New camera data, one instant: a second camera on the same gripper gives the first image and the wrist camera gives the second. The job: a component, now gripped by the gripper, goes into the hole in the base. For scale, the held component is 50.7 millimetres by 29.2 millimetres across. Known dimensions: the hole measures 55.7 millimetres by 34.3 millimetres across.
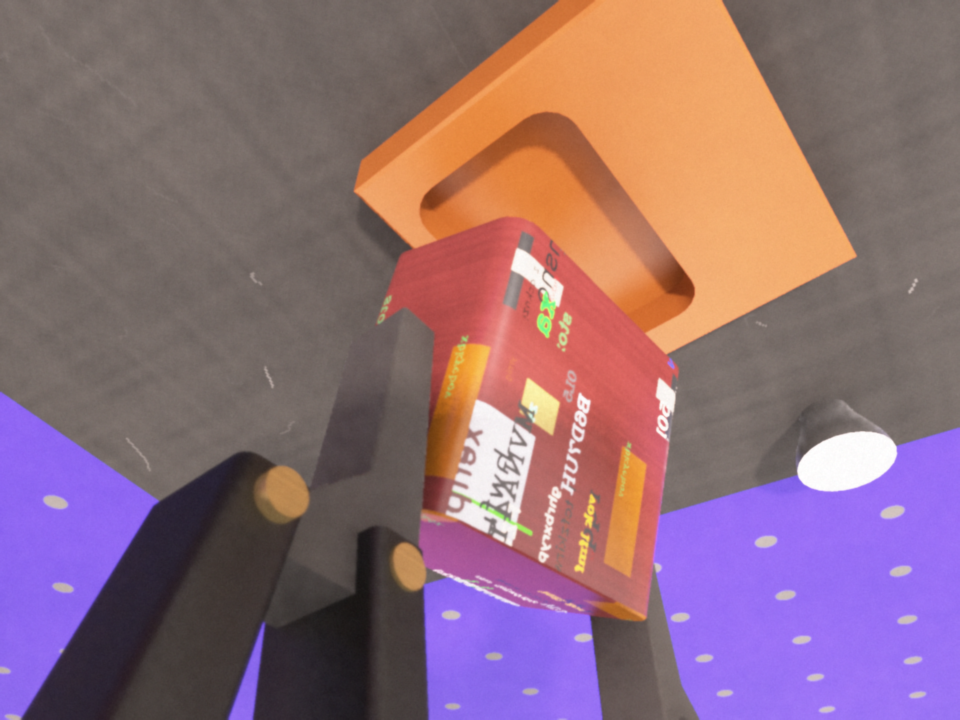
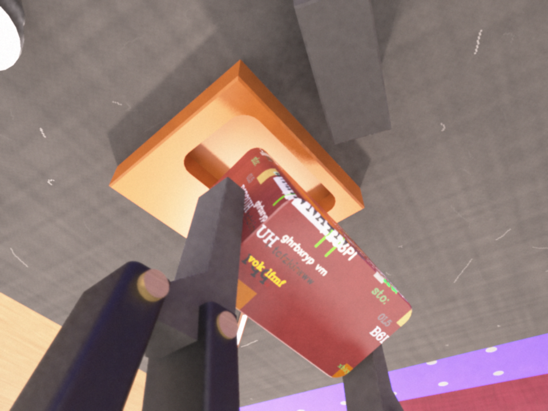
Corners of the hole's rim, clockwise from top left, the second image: [175, 162], [245, 107], [342, 203], [275, 241]
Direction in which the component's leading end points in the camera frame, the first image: [0.24, -0.87, 0.44]
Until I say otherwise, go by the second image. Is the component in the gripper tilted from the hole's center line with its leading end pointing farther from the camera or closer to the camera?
Farther
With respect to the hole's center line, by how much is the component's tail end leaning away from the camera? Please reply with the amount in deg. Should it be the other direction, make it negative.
-21
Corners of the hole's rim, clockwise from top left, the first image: [404, 207], [555, 95], [706, 300], [569, 373]
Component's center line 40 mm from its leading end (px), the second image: [313, 287]
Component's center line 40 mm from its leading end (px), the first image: [493, 536]
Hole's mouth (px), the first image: [563, 256]
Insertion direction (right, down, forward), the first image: [0.00, -0.68, 0.73]
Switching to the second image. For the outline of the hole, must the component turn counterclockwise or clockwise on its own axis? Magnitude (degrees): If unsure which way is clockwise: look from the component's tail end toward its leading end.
0 degrees
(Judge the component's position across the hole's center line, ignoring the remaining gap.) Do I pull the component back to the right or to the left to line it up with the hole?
left
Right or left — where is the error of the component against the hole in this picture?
Right
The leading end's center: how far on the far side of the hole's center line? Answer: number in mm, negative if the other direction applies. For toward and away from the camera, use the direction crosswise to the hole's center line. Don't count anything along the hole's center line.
0.5
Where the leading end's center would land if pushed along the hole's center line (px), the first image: [538, 253]
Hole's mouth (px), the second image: [262, 184]
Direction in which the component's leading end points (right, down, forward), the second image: [-0.23, -0.37, 0.90]
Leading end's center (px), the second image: [276, 222]
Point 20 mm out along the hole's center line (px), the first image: [573, 321]
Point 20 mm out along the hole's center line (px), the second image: [261, 222]
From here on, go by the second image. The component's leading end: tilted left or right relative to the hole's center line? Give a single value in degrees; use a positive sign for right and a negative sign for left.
-13
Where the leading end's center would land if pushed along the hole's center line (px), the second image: [276, 185]
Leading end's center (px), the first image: [544, 317]
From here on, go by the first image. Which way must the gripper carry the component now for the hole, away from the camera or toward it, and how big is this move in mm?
Away from the camera, 1.6 mm.
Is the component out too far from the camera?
No
